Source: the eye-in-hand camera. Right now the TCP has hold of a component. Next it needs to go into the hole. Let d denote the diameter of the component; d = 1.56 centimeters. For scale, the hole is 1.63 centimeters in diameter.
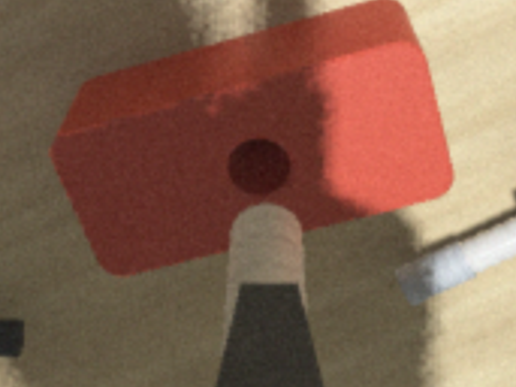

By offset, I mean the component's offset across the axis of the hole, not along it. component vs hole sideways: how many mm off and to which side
2 mm, right
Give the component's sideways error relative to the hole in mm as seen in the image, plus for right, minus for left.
+2 mm
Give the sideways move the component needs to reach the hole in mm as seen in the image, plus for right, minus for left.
-2 mm
